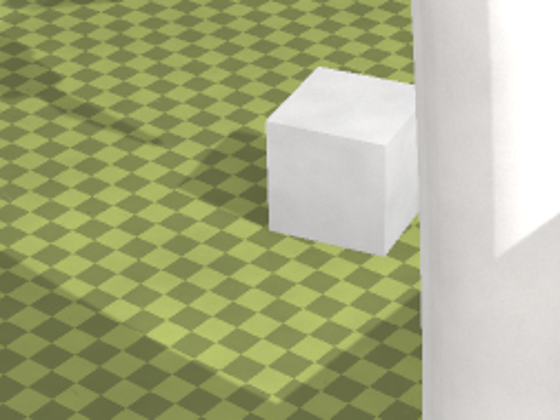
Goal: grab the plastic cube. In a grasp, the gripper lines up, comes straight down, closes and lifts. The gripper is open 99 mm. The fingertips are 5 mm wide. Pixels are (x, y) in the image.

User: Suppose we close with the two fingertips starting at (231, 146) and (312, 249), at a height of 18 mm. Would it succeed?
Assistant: No
